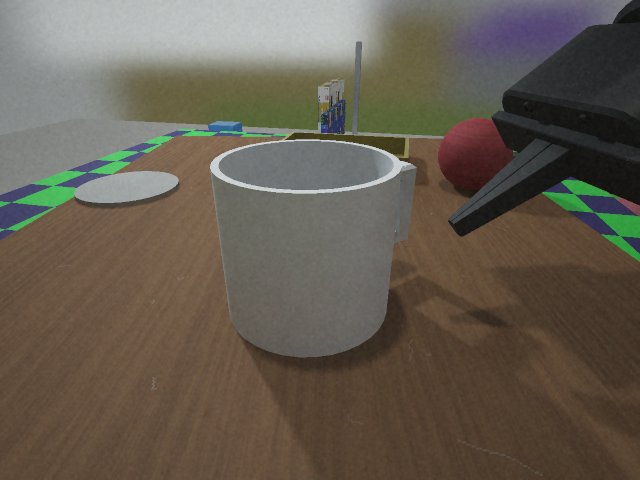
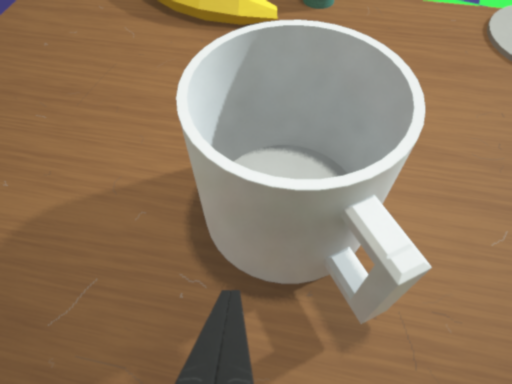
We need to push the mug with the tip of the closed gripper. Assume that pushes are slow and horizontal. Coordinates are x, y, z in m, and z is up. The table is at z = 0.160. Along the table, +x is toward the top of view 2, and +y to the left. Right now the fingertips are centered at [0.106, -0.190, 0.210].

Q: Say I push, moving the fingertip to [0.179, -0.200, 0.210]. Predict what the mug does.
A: It slides, and turns clockwise by about 30° (seen from above).

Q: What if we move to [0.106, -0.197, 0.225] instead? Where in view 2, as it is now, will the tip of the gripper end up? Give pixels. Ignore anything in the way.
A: [253, 284]
